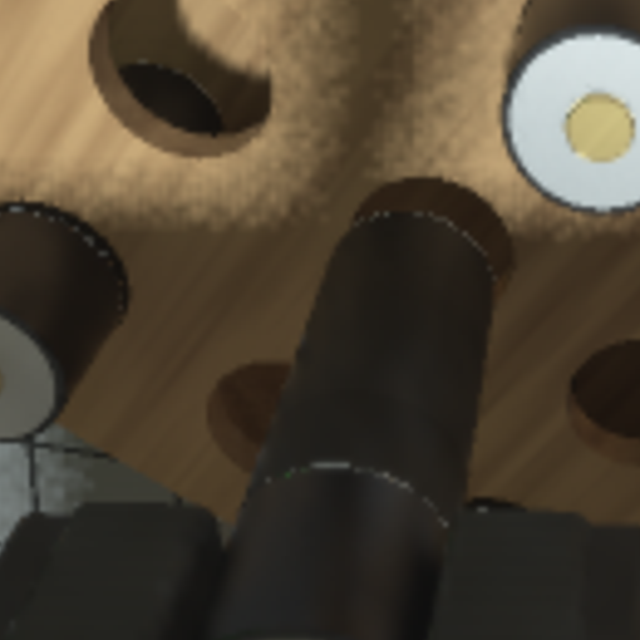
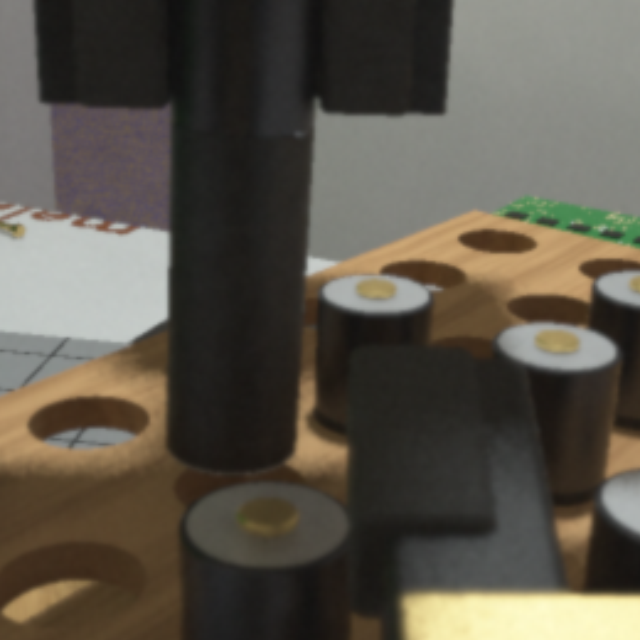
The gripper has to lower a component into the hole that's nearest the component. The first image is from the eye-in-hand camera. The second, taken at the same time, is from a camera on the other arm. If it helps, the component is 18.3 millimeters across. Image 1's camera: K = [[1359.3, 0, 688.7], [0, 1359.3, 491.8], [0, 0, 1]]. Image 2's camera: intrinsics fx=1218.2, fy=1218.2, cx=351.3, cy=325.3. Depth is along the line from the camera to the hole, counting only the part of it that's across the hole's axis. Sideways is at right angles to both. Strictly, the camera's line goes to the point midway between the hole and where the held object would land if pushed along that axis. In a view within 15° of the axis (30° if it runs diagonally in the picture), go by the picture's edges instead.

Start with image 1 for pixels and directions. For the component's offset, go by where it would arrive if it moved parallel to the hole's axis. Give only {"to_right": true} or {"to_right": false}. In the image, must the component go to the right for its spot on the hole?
{"to_right": true}
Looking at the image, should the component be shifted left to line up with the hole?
No
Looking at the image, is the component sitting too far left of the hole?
Yes
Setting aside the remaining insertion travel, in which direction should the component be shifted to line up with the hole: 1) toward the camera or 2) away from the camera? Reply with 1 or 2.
1
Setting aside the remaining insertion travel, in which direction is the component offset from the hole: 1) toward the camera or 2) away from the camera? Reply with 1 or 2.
2
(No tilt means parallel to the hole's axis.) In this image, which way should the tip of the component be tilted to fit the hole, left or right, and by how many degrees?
Right, 2 degrees
